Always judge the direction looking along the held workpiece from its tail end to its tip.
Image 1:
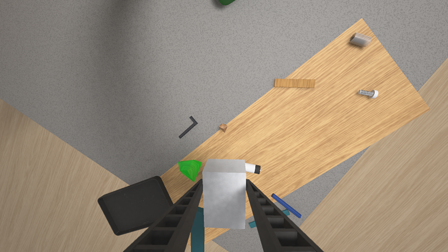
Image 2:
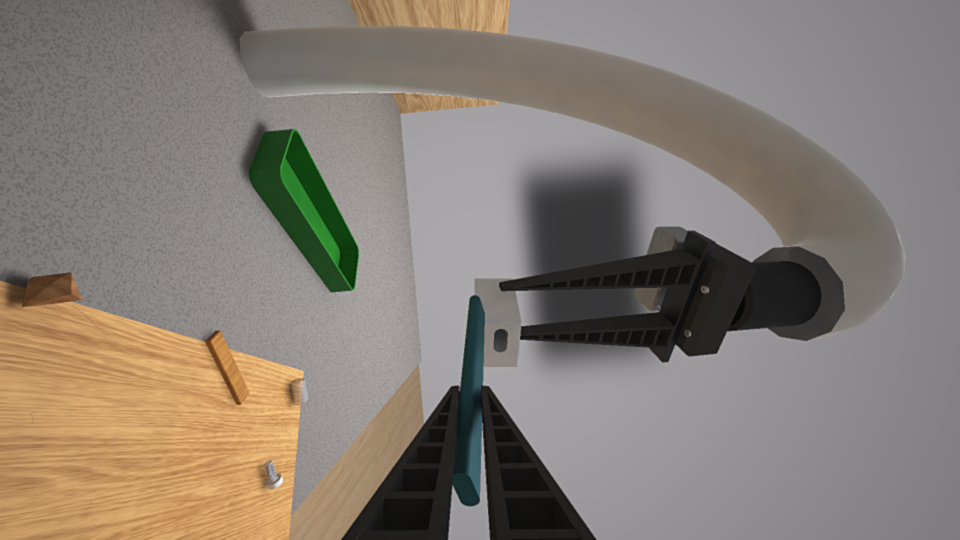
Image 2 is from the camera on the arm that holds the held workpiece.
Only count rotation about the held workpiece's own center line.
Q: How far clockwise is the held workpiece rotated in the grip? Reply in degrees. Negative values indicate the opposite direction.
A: -17
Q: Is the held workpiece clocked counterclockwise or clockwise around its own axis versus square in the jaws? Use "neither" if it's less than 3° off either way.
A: counterclockwise
